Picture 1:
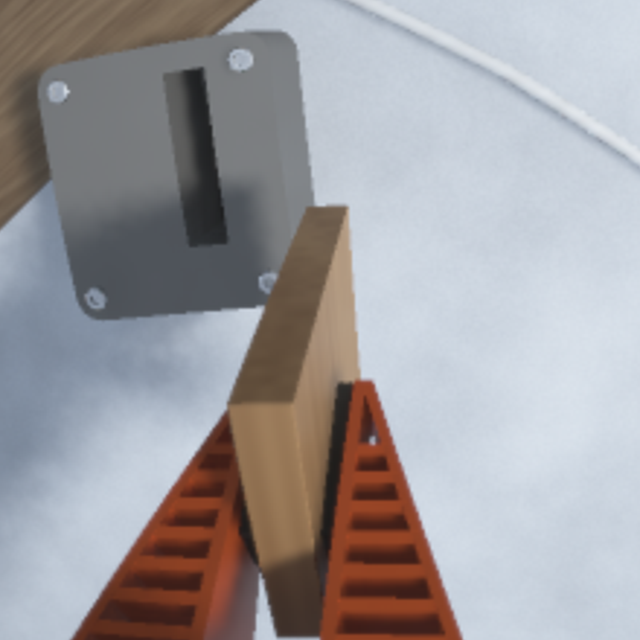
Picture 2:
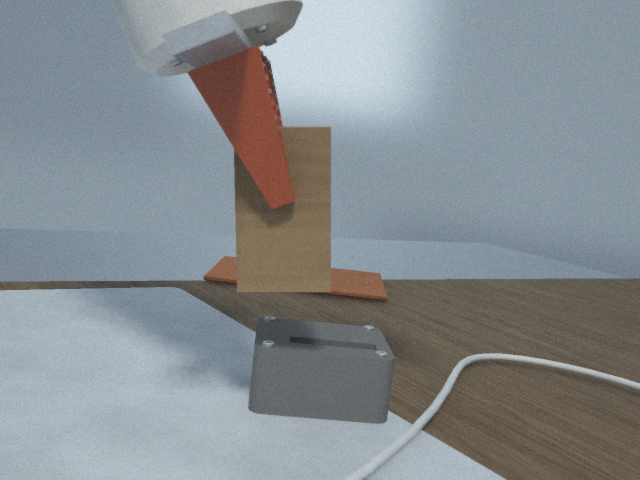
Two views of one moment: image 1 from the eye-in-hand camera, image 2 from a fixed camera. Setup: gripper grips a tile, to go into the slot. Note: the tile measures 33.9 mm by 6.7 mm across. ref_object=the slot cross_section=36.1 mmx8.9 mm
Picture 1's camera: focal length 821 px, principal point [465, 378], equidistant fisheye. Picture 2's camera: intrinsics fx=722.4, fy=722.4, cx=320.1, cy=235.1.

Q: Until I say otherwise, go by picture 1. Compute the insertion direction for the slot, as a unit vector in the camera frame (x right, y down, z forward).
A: [0.01, -0.41, 0.91]
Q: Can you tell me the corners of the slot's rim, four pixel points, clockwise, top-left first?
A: [162, 73], [204, 66], [228, 243], [188, 247]
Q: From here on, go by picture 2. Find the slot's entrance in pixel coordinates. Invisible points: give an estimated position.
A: [333, 343]
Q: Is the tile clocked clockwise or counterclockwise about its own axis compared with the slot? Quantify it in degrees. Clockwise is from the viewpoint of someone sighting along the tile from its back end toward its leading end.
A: 4° clockwise
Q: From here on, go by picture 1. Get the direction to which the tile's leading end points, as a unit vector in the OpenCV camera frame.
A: [-0.04, -0.51, 0.86]
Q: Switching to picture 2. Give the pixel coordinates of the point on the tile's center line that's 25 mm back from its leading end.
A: [283, 222]
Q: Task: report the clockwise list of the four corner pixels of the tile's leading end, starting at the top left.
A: [239, 287], [330, 287], [330, 292], [237, 292]
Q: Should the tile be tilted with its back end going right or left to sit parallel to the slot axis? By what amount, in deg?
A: 6° right
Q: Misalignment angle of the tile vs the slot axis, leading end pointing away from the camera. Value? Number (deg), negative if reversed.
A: +3
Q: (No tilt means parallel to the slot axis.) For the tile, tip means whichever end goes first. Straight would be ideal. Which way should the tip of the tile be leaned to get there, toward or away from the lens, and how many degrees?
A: Toward the lens, 3°
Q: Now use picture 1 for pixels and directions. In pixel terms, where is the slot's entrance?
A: [195, 159]
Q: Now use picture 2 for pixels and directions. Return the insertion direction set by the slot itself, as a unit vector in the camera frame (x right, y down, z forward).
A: [-0.11, 0.99, 0.13]
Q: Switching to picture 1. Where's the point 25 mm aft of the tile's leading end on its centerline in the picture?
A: [317, 375]
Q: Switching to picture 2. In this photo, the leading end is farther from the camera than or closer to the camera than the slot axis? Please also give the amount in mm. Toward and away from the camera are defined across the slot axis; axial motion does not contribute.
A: 32 mm closer
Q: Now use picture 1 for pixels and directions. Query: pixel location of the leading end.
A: [335, 300]
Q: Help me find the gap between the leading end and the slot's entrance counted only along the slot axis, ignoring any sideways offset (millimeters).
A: 27
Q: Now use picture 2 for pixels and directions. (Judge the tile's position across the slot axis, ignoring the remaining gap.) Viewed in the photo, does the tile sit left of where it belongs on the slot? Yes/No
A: Yes
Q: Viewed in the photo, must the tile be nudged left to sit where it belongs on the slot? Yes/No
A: No
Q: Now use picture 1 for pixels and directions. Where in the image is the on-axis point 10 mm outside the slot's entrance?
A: [178, 168]
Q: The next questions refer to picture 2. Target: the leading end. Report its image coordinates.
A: [284, 290]
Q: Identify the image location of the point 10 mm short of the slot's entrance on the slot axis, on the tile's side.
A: [335, 319]
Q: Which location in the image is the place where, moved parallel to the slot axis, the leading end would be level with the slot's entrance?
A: [277, 360]
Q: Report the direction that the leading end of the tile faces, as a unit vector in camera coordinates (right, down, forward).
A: [0.00, 0.98, 0.18]
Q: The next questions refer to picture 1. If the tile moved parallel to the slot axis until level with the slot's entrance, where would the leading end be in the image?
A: [357, 256]
